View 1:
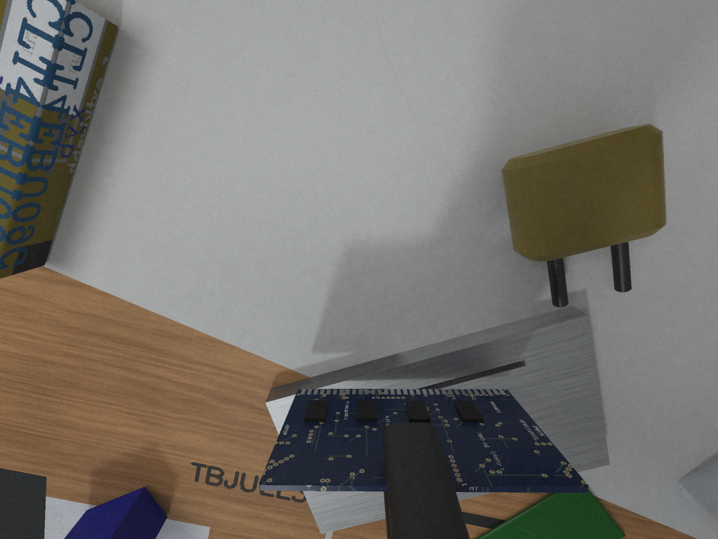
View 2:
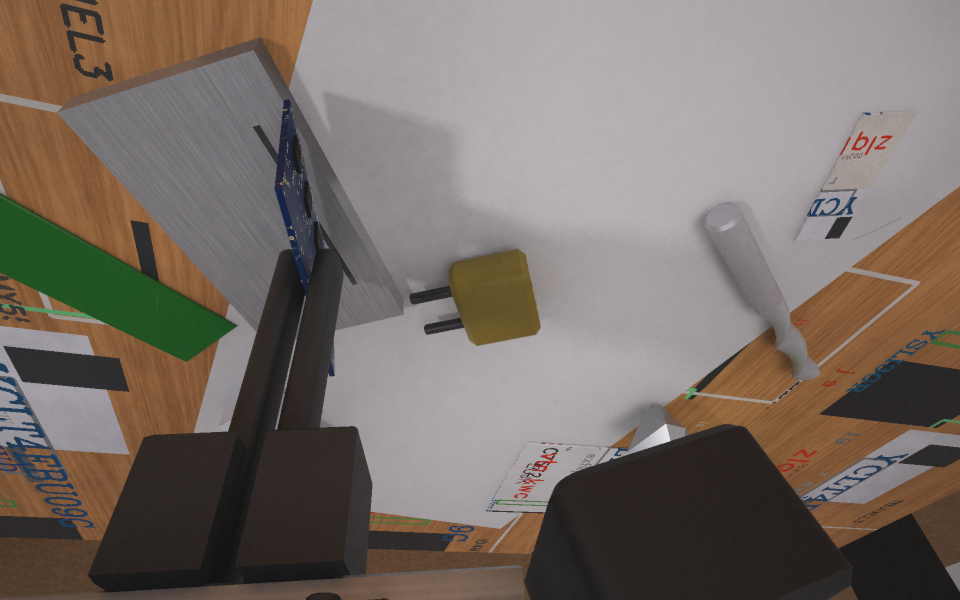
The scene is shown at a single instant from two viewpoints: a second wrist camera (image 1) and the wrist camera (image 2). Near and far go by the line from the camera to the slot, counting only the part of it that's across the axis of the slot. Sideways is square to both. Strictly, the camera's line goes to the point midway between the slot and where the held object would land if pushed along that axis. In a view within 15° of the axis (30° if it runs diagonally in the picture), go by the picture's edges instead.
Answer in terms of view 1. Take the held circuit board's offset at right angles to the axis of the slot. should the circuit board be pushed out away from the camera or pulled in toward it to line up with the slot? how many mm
pushed out away from the camera, 4 mm

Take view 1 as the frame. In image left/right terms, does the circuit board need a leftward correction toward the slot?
No

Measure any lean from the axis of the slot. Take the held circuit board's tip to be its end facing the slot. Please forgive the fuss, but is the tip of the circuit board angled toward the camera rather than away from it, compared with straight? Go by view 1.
No

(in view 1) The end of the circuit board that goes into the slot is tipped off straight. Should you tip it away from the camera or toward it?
toward

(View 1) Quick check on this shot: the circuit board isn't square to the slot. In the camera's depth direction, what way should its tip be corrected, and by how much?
Toward the camera, 8.0°

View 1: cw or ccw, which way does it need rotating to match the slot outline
ccw
